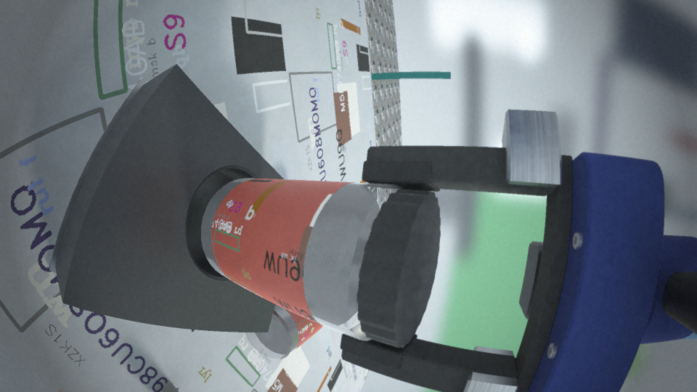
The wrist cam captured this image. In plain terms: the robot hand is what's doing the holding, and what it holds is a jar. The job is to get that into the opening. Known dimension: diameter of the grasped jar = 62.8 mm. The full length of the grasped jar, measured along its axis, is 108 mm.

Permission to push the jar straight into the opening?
No. Swing the jar's rear end 9.4° away from the camera, pivoting on its leading end. Then push it straight in.
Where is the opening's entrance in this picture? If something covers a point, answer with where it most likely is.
(233, 224)
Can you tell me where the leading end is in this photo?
(244, 229)
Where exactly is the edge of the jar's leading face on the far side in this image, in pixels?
(277, 237)
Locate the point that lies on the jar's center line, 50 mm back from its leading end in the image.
(304, 245)
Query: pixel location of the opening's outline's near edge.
(189, 212)
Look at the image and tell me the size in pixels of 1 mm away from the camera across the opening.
1.1
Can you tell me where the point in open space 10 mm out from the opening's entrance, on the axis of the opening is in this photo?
(244, 226)
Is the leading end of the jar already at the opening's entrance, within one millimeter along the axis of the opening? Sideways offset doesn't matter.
no
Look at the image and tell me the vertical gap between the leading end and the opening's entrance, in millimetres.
10.3 mm
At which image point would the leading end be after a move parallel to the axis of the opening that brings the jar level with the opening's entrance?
(233, 226)
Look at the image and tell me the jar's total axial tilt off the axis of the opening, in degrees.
9.5°
